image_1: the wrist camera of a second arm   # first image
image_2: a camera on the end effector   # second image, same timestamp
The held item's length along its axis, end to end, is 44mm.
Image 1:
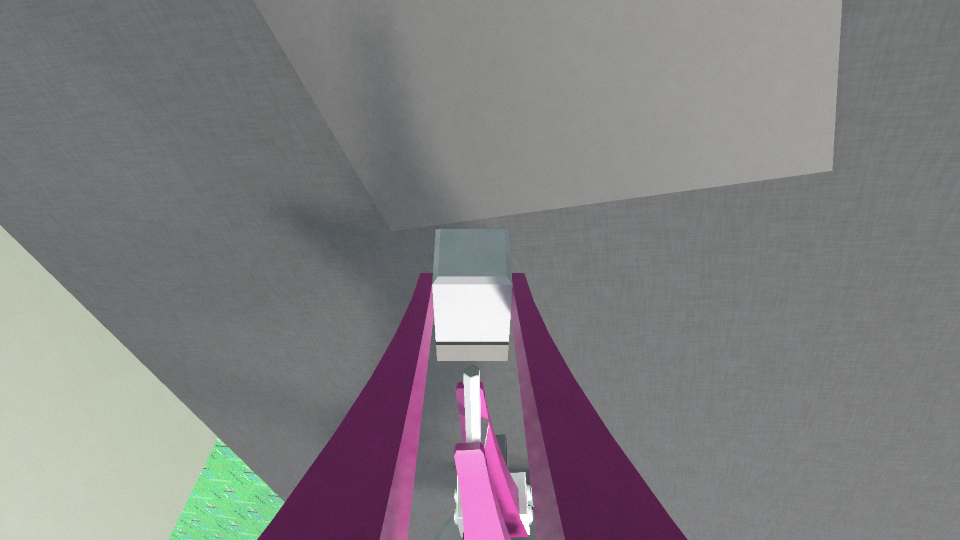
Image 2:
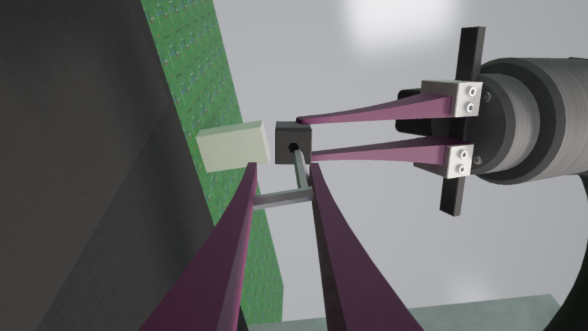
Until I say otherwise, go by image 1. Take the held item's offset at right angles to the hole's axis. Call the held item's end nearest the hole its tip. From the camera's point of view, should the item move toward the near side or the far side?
Toward the far side.

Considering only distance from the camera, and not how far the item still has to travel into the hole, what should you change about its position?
Move it farther from the camera

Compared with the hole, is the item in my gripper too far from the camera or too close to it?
It's too close to the camera.
